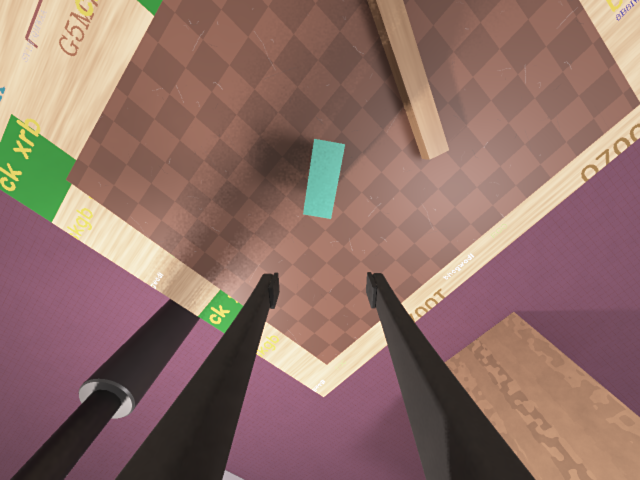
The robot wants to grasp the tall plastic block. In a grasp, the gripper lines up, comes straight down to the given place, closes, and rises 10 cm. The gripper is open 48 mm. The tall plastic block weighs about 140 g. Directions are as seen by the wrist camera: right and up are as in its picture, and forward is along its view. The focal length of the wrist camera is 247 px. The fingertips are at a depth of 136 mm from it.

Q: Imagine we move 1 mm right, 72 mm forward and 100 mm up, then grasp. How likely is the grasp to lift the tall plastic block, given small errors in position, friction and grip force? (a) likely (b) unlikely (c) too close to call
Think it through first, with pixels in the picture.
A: Open fingertips: (294, 149) and (351, 148)
Their height above the table: 88 mm
Way in: clear.
The fingers overlap it by 28 mm from their tips.
Width at the pads: 24 mm
Once gripped, the pads press on it head-on.
Weight: about 140 g
Center of mass: (322, 174), 25 mm horizontally from the middle of where it's gripped
The pads can hold that.
Answer: a
